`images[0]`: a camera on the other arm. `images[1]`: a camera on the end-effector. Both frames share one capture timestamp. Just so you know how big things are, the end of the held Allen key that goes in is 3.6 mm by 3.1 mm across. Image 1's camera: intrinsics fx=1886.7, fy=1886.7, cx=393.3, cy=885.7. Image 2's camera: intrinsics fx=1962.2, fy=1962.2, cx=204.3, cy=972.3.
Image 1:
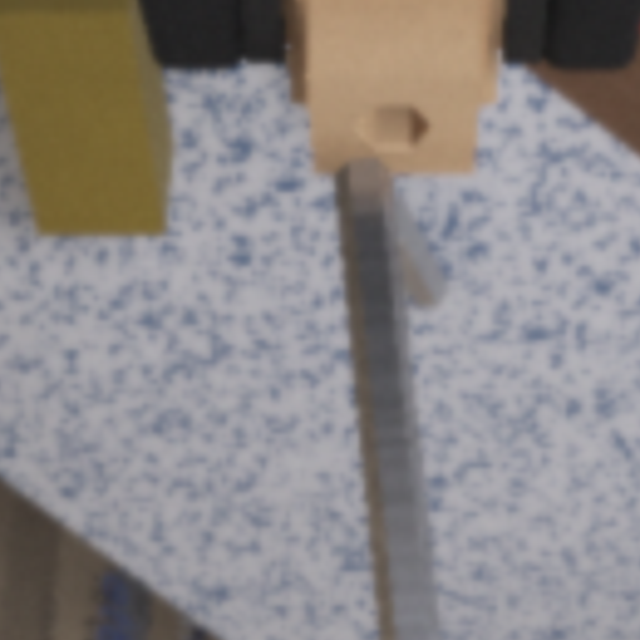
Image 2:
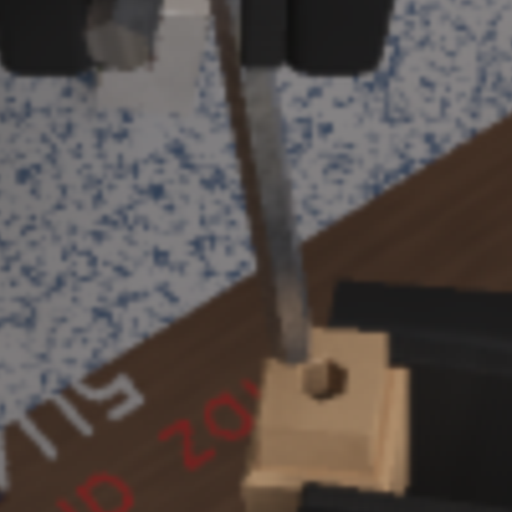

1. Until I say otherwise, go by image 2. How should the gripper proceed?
Swing the held Allen key's tail end 3° right and 5° to the far side, pivoting on its tip. Shift the held Allen key 0.002 m right and 0.002 m to the near side. Then slide it straight in.
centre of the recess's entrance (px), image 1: [393, 128]
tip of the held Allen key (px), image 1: [362, 170]
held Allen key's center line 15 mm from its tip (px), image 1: [385, 399]
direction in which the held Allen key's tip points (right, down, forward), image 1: [-0.10, -0.97, 0.20]
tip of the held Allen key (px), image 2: [292, 350]
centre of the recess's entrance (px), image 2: [323, 379]
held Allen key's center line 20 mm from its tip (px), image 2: [267, 193]
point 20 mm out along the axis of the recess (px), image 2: [313, 205]
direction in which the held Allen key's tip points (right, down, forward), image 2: [0.13, 0.26, 0.96]
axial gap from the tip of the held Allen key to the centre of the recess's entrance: 0.001 m
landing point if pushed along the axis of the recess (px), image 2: [293, 357]
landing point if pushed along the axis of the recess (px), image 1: [362, 156]
